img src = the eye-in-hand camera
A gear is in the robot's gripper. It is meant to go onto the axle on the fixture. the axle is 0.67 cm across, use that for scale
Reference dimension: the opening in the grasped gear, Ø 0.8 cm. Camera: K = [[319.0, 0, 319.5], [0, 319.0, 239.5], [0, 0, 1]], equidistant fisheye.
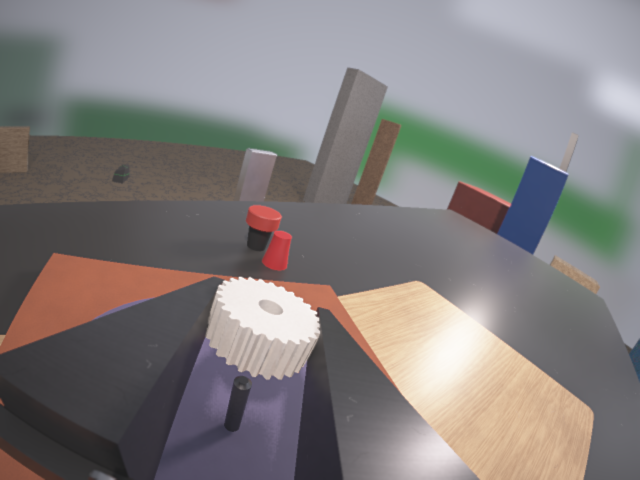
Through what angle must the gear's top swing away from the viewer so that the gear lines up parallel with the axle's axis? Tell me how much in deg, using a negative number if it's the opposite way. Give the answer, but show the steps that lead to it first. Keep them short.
If it were straight, the gear would be seen about 48° from end-on
It's seen about 55° from end-on
Its top leans 55 - 48 = 7° away from the viewer, so its bottom points toward the viewer
Answer: -7
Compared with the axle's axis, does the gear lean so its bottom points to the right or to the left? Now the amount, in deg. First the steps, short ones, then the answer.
Bottom at (256, 341)
10 mm back along its center line: (266, 316)
If it were straight, that would be at (263, 317)
The difference has a component of 3.3 px to the right
At about 3.31 px/mm, that's 3.3 / 3.31 = 1.0 mm
Its top leans asin(1.0 / 10) = 6° that way, so its bottom points to the left
Answer: 6° left
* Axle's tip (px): (243, 380)
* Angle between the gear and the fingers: 96°
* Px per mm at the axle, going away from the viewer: 2.0
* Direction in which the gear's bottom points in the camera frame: [-0.40, 0.88, 0.24]
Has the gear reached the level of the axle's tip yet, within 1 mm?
No
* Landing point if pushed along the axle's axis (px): (245, 380)
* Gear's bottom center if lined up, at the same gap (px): (254, 340)
